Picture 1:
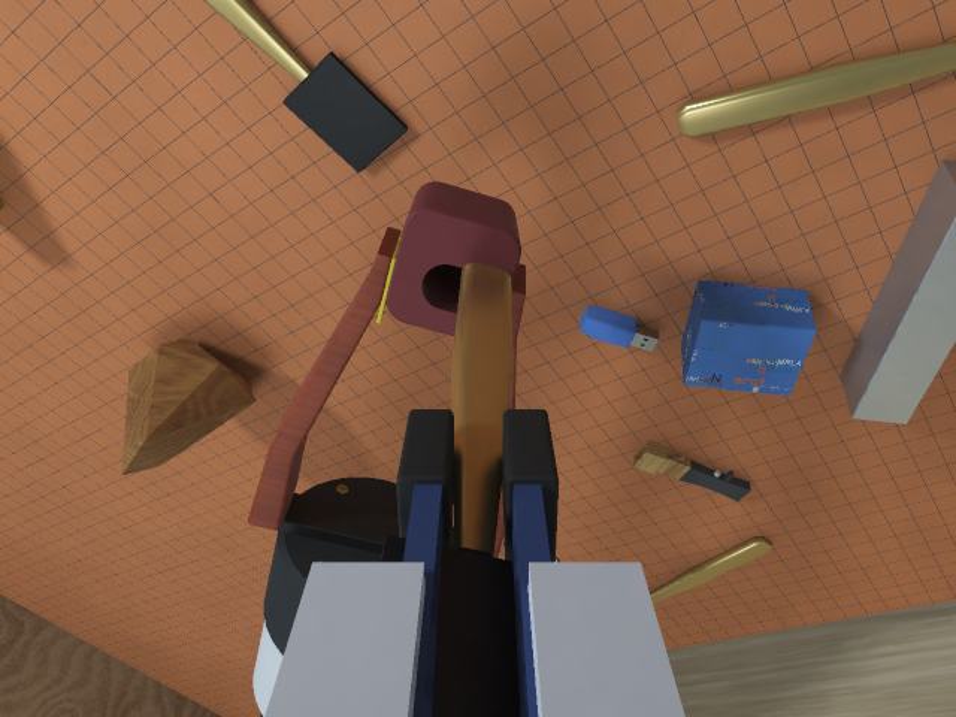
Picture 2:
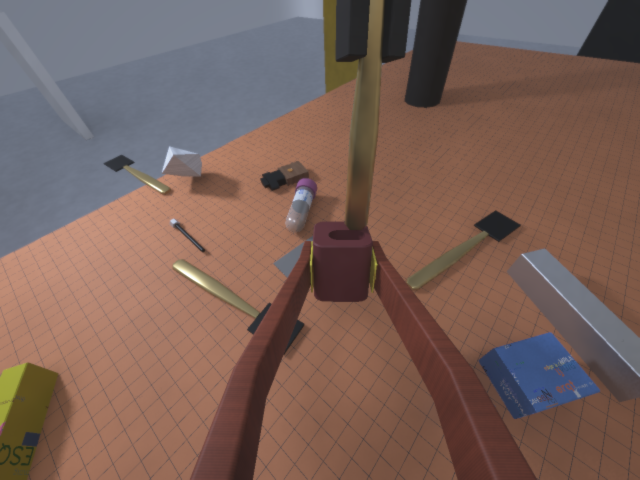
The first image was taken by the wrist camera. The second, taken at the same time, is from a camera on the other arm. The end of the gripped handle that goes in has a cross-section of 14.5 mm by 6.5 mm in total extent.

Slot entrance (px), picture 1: [458, 291]
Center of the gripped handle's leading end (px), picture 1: [486, 271]
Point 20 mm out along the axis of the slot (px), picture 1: [456, 314]
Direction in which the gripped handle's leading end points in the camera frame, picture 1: [0.02, -0.51, 0.86]
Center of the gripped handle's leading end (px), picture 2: [355, 228]
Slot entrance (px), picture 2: [346, 234]
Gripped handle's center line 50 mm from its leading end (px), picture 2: [362, 147]
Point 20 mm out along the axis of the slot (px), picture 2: [348, 203]
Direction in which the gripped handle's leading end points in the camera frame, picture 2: [0.00, 0.83, 0.56]
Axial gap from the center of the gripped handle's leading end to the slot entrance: 0.4 mm
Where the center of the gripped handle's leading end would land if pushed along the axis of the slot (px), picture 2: [355, 229]
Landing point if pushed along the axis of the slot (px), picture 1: [486, 270]

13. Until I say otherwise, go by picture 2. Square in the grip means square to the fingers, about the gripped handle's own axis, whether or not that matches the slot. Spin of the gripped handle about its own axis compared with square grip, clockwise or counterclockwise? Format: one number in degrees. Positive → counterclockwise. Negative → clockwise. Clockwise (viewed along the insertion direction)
-15.0

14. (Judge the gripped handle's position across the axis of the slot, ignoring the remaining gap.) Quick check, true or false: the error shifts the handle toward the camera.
False

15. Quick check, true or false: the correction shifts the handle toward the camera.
True

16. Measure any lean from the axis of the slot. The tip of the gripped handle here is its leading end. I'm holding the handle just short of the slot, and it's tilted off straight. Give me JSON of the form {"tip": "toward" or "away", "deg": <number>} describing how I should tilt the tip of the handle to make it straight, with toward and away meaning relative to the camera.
{"tip": "toward", "deg": 6.9}

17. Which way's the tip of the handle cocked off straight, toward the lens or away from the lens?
Away

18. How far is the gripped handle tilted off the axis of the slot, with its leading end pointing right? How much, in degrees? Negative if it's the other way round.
-1.4

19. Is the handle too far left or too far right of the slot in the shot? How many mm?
Right, 5.2 mm

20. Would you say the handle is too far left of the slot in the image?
No

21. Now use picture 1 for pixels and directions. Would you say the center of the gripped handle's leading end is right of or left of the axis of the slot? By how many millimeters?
Right, 7.9 mm

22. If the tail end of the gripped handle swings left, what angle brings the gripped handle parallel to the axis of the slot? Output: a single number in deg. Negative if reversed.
-1.0

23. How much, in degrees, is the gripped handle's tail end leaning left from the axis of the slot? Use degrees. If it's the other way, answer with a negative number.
+1.0
